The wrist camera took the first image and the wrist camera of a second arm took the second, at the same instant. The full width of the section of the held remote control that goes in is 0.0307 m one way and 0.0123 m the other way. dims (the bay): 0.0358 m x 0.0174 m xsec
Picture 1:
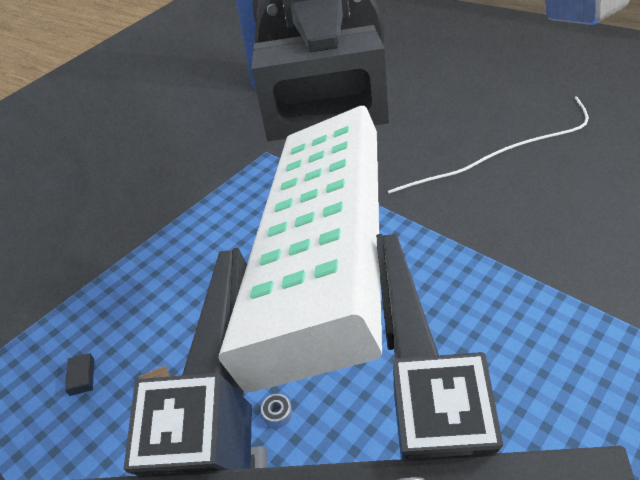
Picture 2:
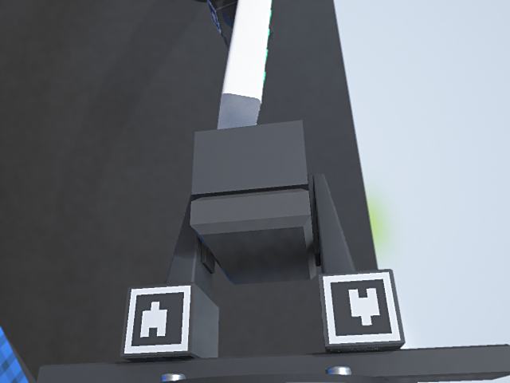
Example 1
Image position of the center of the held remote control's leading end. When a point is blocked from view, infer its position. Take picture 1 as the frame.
(331,136)
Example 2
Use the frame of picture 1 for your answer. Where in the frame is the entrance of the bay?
(323,97)
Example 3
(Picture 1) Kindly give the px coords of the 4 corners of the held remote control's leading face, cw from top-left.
(284,137), (364,104), (378,135), (299,166)
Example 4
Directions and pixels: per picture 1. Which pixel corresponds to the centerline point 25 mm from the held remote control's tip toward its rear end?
(326,168)
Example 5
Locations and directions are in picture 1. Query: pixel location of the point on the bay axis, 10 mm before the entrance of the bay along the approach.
(324,108)
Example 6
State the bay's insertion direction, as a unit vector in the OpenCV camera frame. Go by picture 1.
[-0.07, -0.62, 0.79]
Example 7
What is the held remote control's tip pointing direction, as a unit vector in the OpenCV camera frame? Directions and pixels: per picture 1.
[0.07, -0.56, 0.82]
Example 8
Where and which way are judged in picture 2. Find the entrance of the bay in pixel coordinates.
(260,171)
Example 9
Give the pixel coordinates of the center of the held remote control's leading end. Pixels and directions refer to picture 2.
(235,129)
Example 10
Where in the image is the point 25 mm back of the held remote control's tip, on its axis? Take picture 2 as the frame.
(242,78)
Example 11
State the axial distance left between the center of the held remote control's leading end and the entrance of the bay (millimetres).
17 mm
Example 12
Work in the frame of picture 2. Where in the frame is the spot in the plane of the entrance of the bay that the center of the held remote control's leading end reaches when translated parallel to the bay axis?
(235,172)
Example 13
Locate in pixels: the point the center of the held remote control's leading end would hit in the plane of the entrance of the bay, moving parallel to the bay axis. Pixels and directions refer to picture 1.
(327,115)
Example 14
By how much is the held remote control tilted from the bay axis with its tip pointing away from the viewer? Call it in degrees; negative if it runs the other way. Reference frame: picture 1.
5
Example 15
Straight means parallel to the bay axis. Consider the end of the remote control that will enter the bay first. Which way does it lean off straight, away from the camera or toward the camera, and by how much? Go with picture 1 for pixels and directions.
Away from the camera, 5°
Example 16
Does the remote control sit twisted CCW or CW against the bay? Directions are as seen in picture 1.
It sits twisted 17° CCW.
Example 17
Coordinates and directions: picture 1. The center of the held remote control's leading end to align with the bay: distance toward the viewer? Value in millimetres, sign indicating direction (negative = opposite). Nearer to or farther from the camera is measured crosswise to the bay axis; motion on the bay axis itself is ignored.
8
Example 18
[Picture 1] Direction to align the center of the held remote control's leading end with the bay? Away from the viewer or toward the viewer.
Toward
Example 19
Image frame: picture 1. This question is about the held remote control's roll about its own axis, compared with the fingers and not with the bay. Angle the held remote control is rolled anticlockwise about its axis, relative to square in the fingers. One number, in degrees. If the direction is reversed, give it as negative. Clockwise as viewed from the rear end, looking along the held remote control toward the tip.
17
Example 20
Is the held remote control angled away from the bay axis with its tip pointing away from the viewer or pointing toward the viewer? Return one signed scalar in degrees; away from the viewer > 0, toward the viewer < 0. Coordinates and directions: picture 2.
-7
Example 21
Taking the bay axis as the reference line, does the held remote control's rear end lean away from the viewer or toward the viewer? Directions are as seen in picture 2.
Away
